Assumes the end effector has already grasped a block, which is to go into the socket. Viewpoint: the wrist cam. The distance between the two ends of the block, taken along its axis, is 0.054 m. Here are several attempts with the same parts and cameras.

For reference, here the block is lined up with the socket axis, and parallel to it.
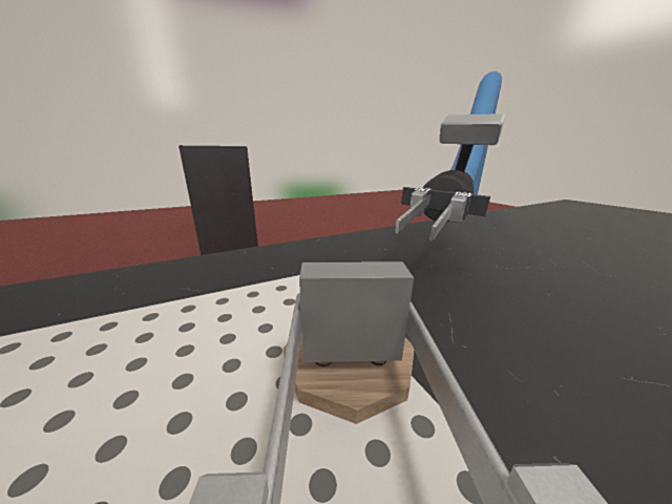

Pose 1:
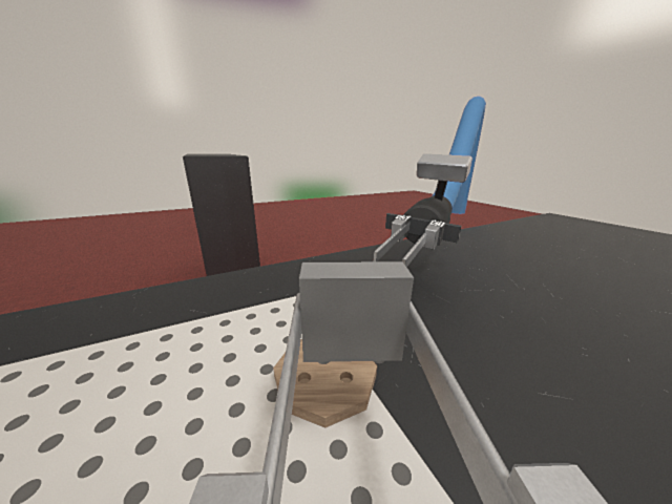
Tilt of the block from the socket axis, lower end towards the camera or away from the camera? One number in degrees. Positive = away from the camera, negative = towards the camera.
0.0
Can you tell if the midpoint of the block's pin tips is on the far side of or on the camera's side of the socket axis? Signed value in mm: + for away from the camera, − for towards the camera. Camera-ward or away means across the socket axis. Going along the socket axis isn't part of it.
-24.8
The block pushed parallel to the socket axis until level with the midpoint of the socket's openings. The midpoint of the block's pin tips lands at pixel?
(348, 412)
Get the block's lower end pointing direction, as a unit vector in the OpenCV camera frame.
[-0.01, 0.93, 0.37]

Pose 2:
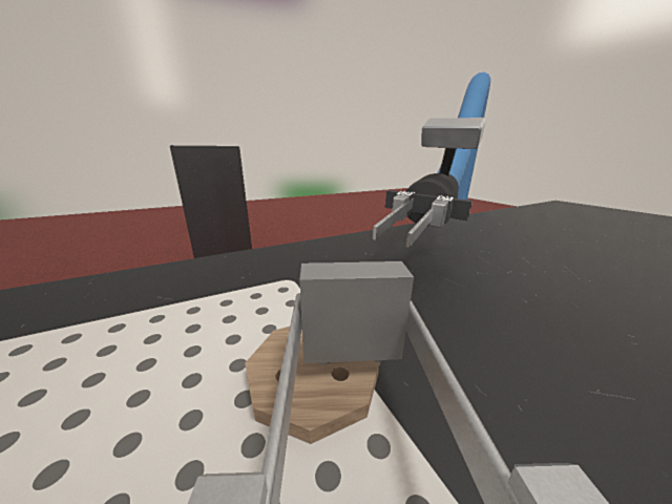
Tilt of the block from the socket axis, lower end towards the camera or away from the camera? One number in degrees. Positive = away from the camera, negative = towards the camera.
0.0
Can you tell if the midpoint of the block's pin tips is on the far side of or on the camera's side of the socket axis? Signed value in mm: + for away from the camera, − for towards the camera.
5.7
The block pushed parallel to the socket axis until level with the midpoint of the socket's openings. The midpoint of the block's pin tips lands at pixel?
(350, 365)
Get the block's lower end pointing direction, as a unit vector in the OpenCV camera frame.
[-0.01, 0.93, 0.38]
